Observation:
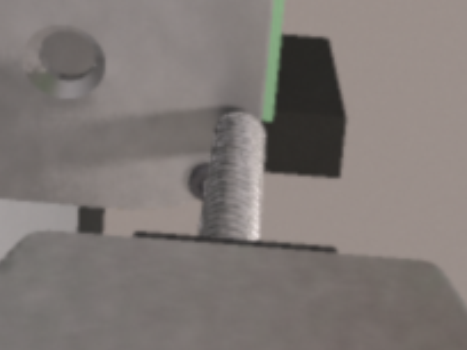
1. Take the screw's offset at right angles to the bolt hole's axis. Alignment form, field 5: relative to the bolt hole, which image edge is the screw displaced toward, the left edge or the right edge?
Right edge
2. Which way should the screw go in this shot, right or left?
It should go left.
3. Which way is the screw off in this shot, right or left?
It's off to the right.
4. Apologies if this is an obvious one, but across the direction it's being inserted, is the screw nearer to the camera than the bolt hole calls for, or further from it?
further
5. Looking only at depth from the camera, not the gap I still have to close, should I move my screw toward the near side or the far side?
Toward the near side.
